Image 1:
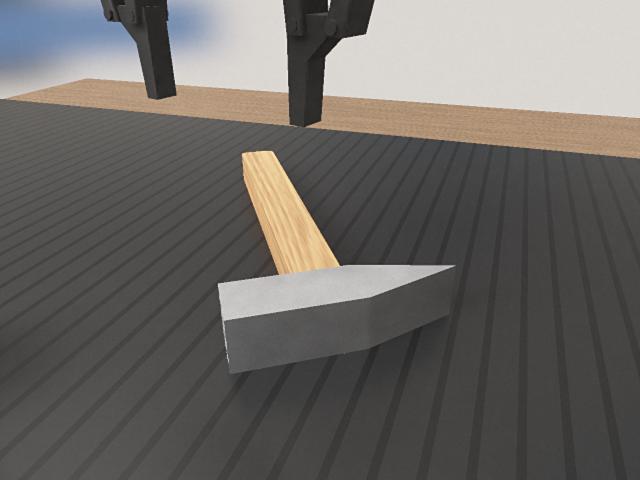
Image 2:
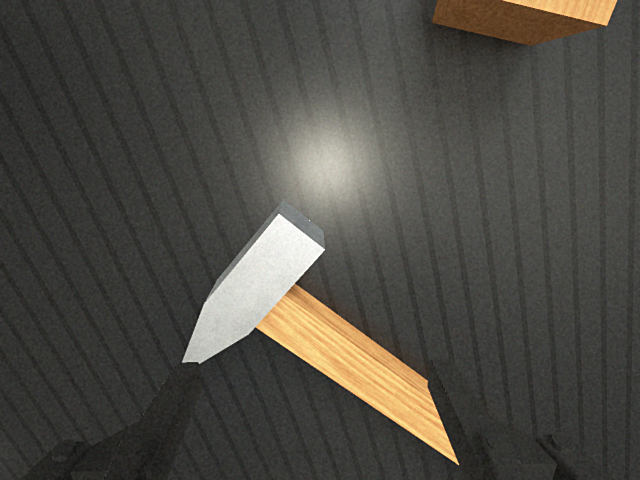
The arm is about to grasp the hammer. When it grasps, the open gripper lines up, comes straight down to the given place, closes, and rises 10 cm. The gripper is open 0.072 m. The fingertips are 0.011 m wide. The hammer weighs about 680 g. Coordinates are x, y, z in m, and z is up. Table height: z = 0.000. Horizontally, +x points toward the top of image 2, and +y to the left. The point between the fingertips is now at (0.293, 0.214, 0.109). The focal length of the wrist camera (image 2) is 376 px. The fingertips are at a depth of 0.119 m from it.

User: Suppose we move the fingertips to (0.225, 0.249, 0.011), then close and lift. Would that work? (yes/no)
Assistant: no

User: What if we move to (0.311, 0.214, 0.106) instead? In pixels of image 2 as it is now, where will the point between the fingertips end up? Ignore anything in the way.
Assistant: (314, 320)

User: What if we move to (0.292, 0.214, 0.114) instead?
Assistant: (315, 390)

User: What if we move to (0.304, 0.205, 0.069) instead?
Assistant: (336, 284)

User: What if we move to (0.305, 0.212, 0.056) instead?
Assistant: (319, 269)

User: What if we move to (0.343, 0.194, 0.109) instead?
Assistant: (389, 225)

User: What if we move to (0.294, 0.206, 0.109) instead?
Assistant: (341, 371)
